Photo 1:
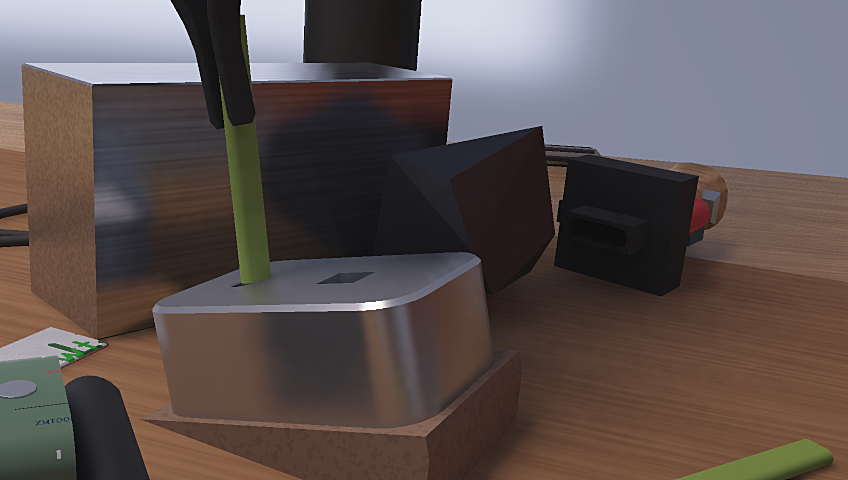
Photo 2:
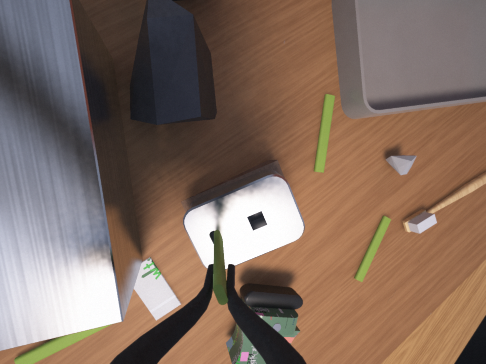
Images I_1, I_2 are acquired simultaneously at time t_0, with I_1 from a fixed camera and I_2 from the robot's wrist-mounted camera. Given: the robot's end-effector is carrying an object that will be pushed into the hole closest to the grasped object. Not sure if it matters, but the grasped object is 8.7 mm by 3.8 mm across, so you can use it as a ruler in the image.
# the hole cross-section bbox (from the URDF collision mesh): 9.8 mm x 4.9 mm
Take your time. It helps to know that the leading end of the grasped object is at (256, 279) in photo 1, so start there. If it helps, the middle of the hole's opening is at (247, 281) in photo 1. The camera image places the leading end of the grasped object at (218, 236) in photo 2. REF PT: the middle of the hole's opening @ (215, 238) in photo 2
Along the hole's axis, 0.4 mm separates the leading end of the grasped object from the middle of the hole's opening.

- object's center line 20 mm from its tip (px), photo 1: (247, 196)
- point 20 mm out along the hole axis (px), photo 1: (232, 199)
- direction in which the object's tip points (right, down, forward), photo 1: [0.07, 0.98, 0.19]
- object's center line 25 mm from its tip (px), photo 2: (219, 253)
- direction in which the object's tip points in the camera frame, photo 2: [-0.09, -0.14, 0.99]
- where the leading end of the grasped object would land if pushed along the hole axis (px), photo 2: (218, 236)
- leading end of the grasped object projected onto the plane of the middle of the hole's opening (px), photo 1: (256, 280)

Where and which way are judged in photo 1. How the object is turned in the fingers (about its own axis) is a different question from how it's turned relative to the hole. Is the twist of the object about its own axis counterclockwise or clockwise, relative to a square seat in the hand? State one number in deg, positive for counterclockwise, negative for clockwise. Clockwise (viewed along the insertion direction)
20

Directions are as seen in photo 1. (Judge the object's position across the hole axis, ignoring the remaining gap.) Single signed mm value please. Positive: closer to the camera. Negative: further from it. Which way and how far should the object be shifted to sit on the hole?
-1.1

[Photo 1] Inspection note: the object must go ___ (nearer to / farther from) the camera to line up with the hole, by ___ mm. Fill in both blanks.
Farther from, 1.1 mm

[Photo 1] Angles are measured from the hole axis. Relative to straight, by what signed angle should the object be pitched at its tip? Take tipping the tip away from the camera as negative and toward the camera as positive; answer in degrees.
+2°

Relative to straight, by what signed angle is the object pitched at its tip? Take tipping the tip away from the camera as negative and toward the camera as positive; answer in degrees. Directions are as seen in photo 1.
-2°

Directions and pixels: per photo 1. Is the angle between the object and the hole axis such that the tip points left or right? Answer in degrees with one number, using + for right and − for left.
-4

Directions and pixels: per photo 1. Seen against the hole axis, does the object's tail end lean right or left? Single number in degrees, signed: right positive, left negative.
4

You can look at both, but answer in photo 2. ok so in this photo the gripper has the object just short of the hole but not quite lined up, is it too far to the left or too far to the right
too far to the right

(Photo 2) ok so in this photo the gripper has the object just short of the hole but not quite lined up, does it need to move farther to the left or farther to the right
farther to the left

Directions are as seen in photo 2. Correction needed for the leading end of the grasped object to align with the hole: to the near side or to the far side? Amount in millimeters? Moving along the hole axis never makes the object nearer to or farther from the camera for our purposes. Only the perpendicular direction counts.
1.8 mm to the far side

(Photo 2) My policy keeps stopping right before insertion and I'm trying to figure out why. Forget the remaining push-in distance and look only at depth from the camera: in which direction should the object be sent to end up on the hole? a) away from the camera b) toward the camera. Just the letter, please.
a
